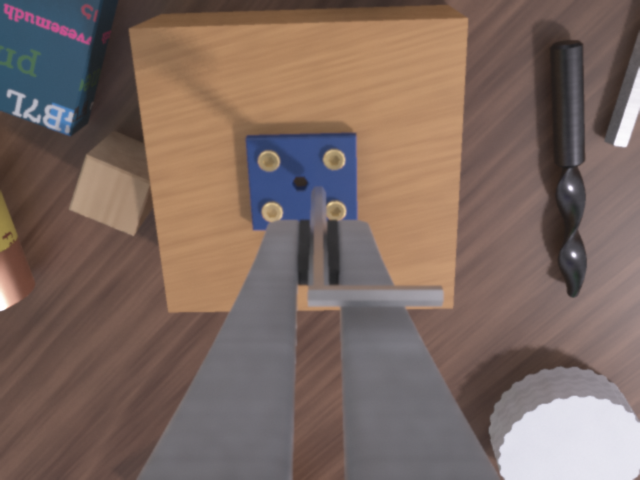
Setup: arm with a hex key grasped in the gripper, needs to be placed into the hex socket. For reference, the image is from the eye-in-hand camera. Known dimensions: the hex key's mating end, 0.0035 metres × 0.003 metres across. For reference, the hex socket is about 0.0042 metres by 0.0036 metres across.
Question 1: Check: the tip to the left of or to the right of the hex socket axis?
right
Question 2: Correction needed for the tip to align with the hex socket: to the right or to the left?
left
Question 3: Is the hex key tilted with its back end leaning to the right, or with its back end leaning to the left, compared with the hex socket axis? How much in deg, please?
right, 1°
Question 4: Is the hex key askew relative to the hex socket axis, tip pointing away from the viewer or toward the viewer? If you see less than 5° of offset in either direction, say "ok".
ok
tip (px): (318, 192)
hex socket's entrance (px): (299, 183)
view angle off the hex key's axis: 17°
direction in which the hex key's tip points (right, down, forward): [0.00, -0.36, 0.93]
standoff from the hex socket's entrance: 5.4 mm
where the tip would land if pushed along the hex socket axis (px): (319, 184)
